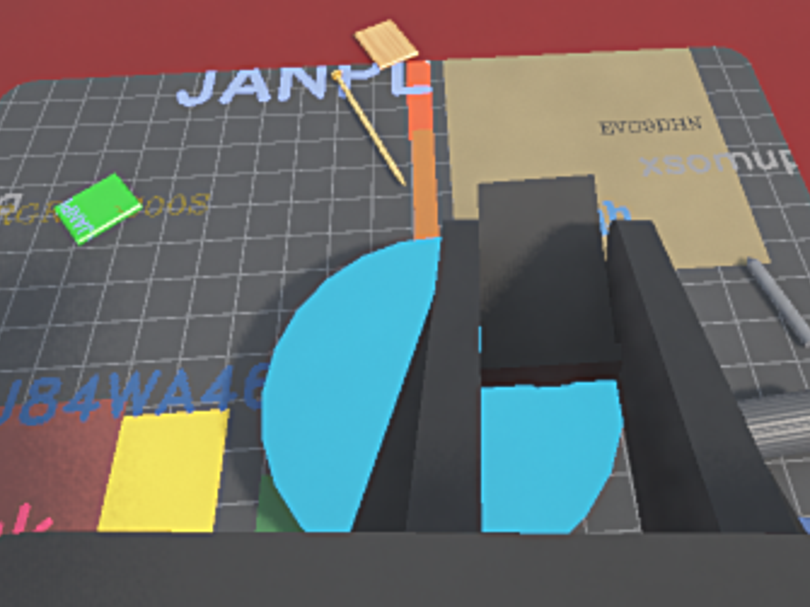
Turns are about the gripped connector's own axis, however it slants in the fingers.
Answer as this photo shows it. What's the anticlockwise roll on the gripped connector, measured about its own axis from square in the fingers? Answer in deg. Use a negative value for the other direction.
7

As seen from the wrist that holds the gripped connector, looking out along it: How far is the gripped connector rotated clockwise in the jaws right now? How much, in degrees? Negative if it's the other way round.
-7

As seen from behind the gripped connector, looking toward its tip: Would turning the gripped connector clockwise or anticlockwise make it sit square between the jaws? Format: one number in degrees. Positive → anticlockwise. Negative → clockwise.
-7
